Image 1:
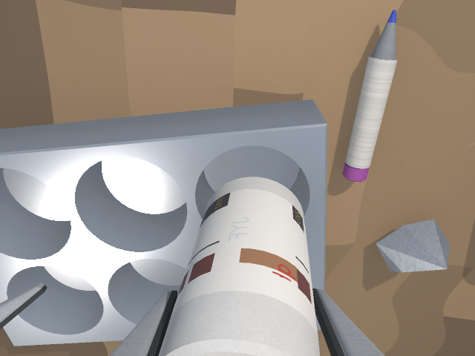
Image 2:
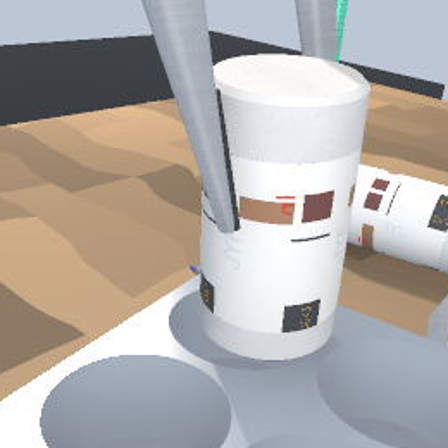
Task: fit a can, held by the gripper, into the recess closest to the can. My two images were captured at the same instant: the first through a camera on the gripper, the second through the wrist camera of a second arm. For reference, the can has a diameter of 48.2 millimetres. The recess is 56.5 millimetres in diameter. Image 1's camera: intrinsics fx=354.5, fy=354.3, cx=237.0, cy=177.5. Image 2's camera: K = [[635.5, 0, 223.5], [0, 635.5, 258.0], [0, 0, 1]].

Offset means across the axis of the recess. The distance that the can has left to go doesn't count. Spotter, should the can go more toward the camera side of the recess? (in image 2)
No
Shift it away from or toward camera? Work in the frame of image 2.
Away
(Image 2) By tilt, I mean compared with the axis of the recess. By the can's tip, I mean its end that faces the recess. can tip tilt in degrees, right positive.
2
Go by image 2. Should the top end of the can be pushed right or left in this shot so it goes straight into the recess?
Right.
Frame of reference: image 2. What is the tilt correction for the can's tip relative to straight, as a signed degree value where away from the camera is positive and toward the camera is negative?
-4°
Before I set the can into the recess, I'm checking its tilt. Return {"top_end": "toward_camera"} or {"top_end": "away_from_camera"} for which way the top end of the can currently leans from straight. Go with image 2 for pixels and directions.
{"top_end": "toward_camera"}
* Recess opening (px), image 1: (252, 198)
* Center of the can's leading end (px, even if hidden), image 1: (254, 217)
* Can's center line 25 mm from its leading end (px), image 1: (251, 250)
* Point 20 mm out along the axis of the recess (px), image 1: (253, 221)
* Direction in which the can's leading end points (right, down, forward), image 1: [0.10, -0.47, 0.88]
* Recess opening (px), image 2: (244, 322)
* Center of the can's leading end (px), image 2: (265, 320)
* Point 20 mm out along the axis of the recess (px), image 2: (249, 276)
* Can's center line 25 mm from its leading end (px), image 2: (270, 262)
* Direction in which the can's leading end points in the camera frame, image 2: [-0.04, 0.85, 0.52]
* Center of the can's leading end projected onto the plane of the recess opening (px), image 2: (264, 330)
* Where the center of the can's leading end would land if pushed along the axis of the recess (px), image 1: (254, 213)
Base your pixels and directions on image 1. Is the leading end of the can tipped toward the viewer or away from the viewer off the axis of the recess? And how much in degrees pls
0 deg
